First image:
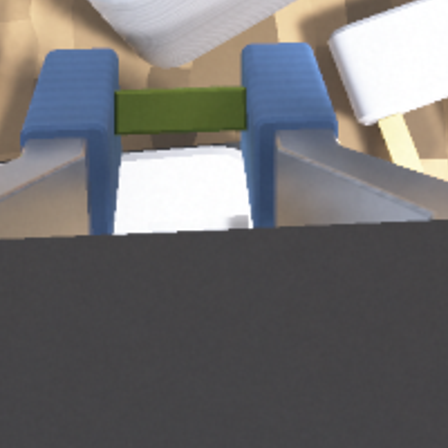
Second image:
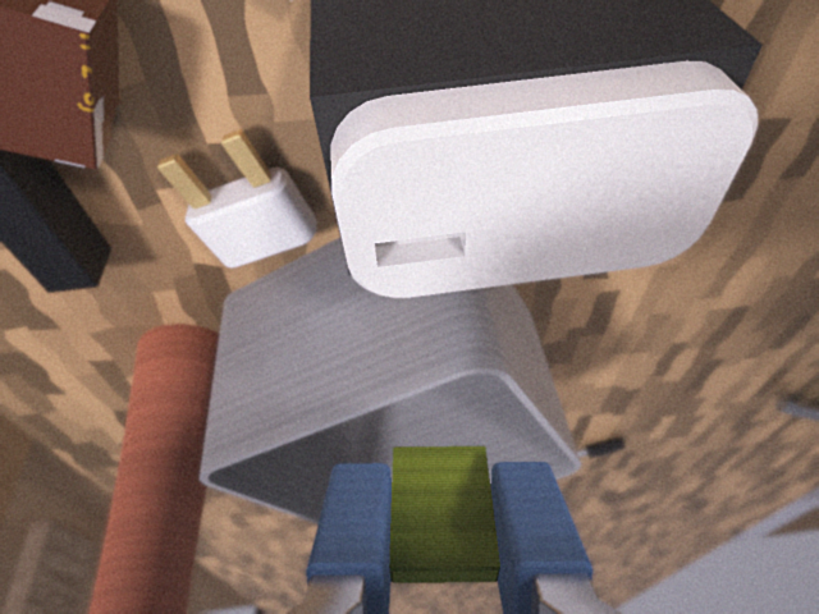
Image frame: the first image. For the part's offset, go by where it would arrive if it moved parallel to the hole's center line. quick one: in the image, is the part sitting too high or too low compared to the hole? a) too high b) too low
a

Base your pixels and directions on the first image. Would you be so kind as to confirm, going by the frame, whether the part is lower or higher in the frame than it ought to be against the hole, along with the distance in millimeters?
Higher, 19.4 mm

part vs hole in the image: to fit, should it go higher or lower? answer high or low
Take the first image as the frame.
low

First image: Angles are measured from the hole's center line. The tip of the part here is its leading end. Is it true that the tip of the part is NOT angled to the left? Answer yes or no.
no

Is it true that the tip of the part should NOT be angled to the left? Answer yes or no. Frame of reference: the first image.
yes

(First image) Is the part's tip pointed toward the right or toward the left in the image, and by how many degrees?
Toward the left, 7°

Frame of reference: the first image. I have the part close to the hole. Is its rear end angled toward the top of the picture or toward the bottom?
Bottom

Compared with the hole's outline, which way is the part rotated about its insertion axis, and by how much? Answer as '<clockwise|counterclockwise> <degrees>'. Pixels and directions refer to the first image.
clockwise 2

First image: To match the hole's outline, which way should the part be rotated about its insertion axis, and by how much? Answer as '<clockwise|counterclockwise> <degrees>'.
counterclockwise 2

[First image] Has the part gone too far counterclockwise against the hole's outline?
No
